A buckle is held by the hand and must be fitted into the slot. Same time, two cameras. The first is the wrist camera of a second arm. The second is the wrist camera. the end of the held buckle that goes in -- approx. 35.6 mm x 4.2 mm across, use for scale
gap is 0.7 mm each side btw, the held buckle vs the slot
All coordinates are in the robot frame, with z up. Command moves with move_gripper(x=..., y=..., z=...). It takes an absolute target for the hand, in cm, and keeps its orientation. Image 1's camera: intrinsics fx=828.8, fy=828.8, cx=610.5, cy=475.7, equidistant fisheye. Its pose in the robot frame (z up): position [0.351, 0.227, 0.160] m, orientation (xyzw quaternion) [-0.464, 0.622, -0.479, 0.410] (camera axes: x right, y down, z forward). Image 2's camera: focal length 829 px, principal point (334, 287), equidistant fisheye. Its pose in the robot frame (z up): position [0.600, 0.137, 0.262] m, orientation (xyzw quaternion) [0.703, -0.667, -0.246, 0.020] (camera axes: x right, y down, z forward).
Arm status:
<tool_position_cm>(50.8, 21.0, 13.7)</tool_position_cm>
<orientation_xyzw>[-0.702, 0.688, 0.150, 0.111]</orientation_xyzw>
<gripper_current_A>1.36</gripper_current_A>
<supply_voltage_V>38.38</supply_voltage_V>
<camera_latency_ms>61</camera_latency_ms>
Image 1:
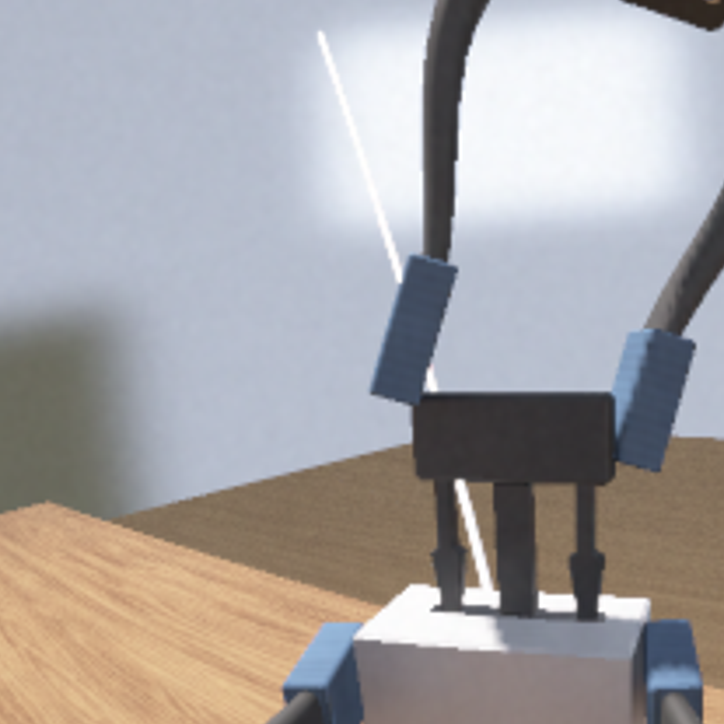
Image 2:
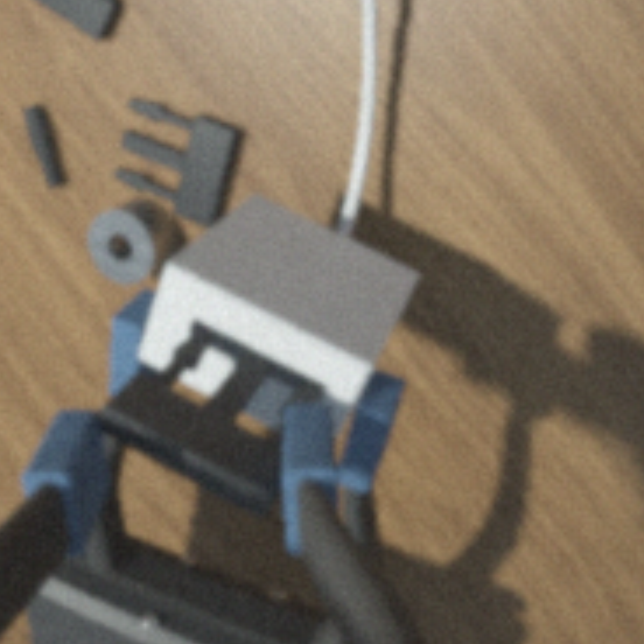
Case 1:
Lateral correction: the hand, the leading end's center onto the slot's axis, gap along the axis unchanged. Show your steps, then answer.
Now at (50.8, 21.0, 13.7)
Move by (0.1, 0.0, 0.0)
x: 50.8 + 0.1 = 50.9
y: 21.0 + 0.0 = 21.0
z: 13.7 + 0.0 = 13.7
Answer: move_gripper(x=50.9, y=21.0, z=13.7)
